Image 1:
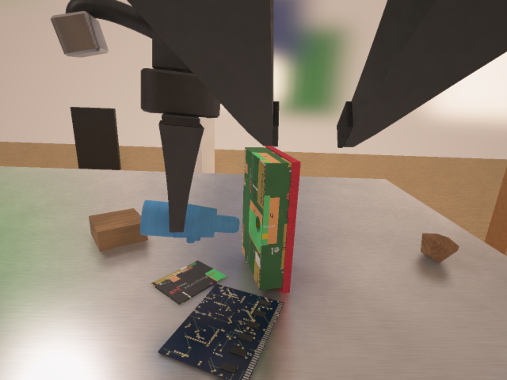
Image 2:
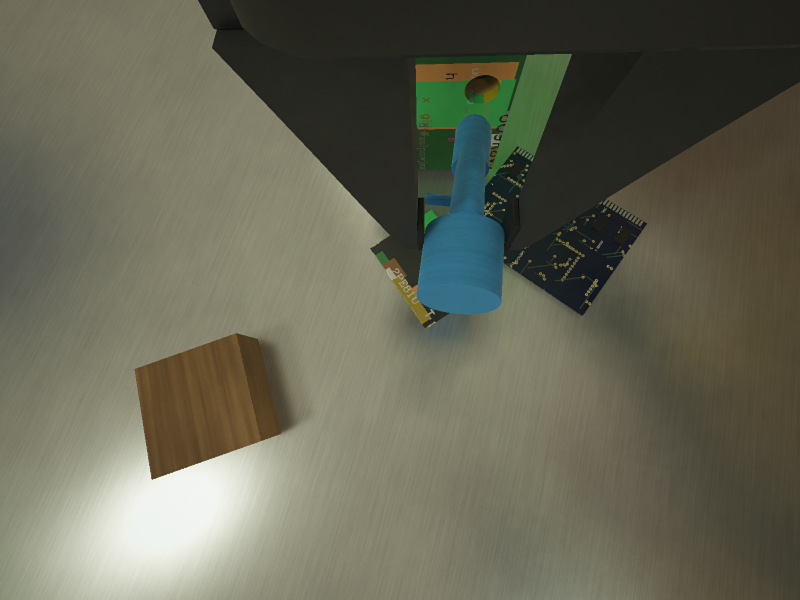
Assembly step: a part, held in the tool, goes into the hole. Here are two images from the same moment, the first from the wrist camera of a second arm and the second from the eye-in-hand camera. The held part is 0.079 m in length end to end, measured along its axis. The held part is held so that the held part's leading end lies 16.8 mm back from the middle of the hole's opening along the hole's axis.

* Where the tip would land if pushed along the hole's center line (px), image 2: (473, 91)
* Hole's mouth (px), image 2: (482, 89)
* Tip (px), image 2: (474, 125)
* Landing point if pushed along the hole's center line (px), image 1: (256, 223)
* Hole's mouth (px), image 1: (257, 224)
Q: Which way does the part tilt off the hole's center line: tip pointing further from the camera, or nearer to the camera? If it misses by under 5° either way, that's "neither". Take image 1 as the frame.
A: neither
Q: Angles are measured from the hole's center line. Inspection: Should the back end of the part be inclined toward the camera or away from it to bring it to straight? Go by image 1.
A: The back end should be inclined 2° toward the camera.
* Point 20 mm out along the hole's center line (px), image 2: (482, 130)
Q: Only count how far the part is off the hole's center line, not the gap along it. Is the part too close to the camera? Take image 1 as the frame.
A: No.
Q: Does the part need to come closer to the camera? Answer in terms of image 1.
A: Yes.
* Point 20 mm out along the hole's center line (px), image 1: (235, 226)
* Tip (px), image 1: (238, 225)
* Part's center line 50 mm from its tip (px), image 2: (464, 227)
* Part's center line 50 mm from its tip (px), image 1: (179, 220)
